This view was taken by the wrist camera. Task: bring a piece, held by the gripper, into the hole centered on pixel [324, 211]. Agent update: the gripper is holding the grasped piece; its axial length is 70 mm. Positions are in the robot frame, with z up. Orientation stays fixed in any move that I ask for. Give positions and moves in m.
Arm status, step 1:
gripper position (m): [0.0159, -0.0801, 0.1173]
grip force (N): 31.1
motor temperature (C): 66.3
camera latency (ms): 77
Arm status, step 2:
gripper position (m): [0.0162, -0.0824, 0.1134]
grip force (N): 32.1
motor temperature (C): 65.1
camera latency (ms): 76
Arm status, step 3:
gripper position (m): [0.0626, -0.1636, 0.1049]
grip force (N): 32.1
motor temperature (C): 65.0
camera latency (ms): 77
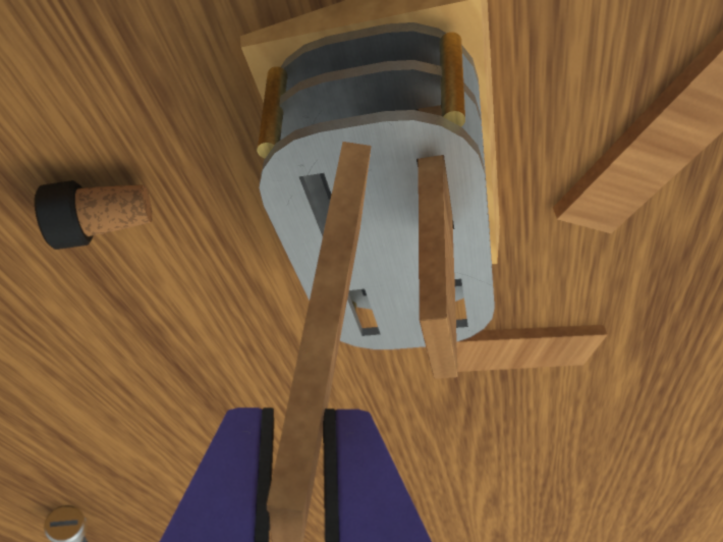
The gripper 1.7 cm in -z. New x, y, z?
[0.0626, -0.1636, 0.0879]
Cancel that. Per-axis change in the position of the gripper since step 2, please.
[0.0464, -0.0812, -0.0085]
